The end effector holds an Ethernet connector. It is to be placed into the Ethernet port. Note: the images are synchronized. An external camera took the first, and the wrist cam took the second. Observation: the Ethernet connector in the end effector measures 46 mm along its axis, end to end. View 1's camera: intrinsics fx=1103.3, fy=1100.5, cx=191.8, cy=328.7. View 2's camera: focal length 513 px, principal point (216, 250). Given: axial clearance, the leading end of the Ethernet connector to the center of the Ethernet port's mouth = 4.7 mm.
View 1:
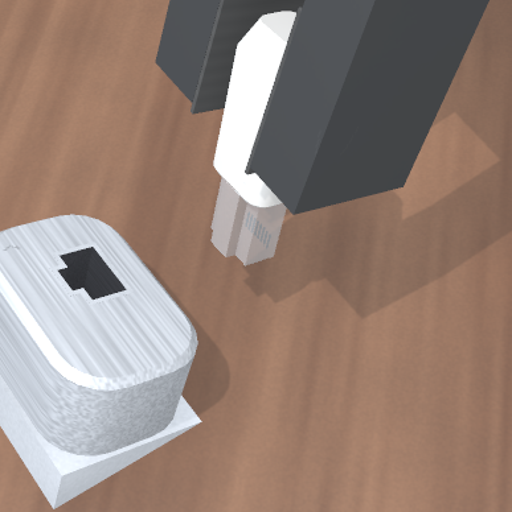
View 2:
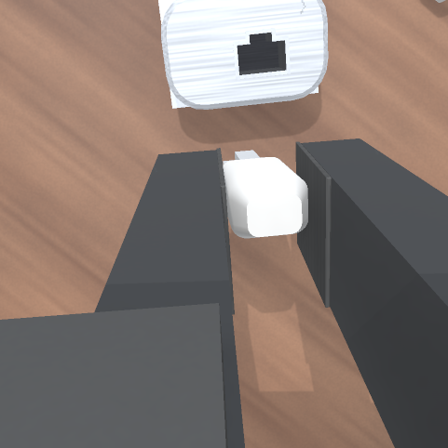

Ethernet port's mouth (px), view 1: (92, 272)
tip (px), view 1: (241, 243)
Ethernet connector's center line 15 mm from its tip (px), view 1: (256, 180)
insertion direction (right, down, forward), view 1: [-0.22, 0.68, 0.69]
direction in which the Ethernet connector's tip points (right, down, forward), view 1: [-0.15, 0.71, 0.69]
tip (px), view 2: (244, 171)
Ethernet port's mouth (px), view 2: (261, 57)
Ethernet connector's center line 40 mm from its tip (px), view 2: (269, 208)
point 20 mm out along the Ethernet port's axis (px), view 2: (271, 61)
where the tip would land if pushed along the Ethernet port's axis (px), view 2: (243, 167)
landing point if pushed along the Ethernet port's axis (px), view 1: (235, 261)
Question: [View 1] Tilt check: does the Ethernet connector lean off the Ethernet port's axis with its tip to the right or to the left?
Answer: right
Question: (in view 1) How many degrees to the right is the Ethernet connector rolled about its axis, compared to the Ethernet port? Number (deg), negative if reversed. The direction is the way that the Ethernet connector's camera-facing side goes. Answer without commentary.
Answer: -1
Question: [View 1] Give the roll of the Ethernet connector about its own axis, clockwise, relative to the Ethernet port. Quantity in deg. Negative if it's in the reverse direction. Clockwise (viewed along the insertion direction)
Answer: 1
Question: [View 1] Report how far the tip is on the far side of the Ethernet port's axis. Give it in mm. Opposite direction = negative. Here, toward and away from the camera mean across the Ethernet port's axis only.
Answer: 14
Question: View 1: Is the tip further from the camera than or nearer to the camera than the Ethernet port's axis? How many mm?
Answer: further, 14 mm
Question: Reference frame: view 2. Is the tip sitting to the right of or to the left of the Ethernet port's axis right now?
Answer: left
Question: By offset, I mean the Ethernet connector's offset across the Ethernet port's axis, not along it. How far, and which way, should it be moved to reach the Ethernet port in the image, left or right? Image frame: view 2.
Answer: 4 mm right
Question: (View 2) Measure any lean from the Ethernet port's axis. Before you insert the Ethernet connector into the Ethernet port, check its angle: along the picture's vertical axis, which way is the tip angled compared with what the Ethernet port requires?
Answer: Down
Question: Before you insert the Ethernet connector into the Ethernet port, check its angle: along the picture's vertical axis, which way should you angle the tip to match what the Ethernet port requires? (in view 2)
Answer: Up
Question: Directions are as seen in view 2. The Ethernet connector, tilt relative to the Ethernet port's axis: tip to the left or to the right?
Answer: left
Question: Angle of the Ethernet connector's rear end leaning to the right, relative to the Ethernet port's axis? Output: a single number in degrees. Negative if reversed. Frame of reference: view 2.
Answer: 3
